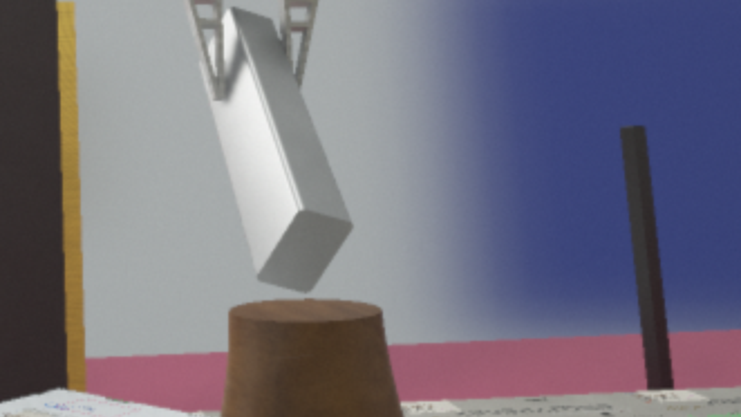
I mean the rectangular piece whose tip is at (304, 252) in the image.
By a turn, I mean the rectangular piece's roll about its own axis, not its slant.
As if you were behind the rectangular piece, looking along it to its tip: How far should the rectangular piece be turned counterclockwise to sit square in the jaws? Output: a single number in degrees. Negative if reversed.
-18

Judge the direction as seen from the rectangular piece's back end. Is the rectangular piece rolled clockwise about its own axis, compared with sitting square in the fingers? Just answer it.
No

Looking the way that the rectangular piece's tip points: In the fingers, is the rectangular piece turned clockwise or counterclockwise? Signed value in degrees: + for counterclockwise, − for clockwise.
+18

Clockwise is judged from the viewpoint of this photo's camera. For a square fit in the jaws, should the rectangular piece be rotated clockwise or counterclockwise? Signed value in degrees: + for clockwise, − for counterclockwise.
-18
